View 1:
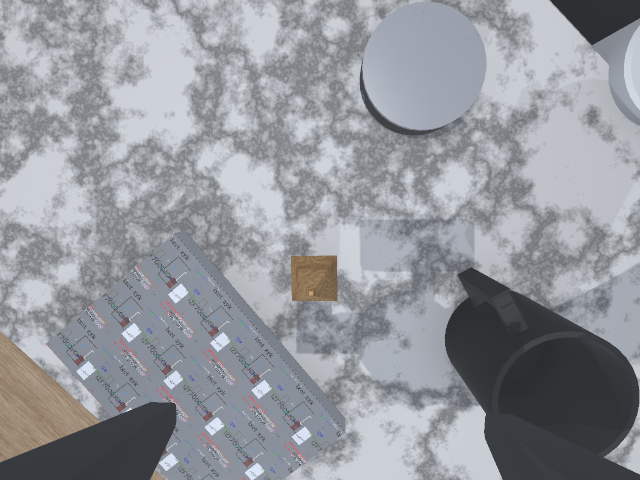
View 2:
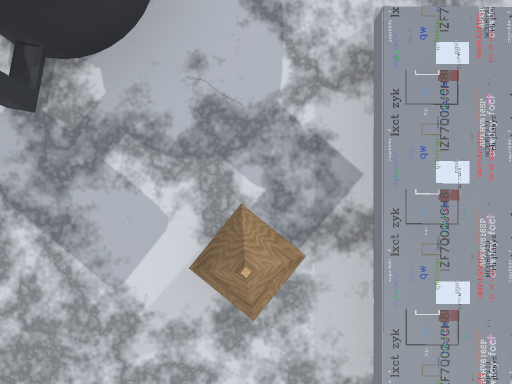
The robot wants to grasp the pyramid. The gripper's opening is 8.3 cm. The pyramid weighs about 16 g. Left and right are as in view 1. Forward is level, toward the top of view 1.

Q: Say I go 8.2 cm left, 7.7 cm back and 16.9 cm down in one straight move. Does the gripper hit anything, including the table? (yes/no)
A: no
